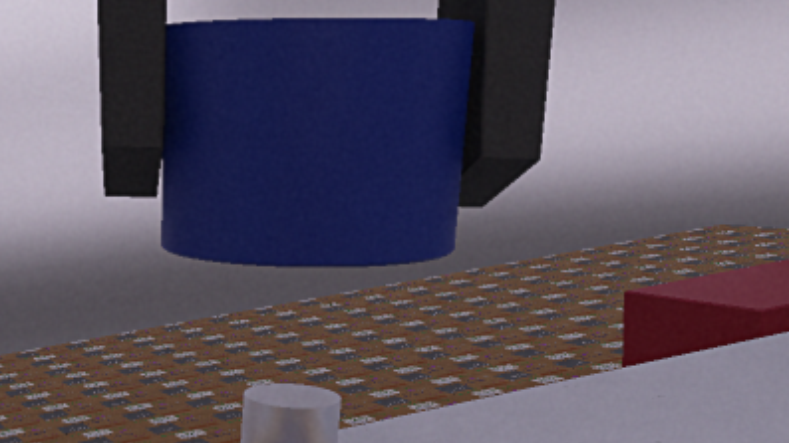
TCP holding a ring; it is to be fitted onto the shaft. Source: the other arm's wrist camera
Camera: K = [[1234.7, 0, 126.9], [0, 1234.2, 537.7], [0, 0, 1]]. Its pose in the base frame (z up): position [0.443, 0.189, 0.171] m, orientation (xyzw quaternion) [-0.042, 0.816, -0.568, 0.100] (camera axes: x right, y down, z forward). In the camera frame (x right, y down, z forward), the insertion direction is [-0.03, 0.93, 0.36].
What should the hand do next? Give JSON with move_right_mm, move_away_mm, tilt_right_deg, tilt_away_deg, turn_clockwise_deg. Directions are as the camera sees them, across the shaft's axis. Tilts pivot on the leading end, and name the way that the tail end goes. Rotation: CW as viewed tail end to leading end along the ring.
{"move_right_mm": -0.1, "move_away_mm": 1.5, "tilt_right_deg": 2, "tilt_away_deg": -1, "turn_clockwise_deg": 0}
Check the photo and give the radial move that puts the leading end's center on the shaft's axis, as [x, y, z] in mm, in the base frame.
[0.2, -1.5, 0.0]
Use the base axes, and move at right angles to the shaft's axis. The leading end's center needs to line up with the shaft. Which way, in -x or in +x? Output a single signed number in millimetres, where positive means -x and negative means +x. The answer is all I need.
-0.2
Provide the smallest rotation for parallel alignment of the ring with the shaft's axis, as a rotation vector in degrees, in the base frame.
[-1, -2, 0]
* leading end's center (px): [305, 247]
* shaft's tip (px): [292, 395]
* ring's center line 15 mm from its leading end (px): [313, 80]
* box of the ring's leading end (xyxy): [161, 231, 453, 268]
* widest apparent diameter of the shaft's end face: 97 px
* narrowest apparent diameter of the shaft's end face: 24 px
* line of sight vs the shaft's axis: 76 degrees
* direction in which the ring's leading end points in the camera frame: [0.00, 0.94, 0.35]
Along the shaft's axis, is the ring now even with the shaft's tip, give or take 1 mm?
no
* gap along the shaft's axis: 14.9 mm
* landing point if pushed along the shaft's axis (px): [293, 399]
